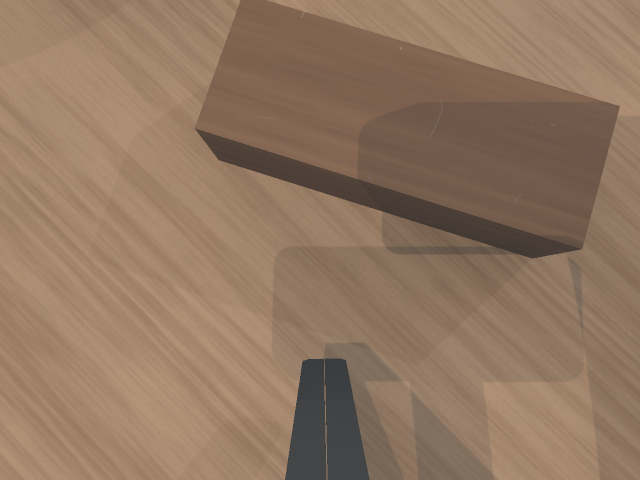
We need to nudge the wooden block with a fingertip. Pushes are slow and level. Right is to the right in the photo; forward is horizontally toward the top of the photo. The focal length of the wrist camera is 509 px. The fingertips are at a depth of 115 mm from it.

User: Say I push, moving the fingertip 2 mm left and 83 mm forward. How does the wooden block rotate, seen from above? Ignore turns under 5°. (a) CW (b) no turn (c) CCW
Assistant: a

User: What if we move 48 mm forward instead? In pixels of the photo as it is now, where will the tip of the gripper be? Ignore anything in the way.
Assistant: (324, 160)

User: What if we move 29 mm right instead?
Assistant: (450, 369)
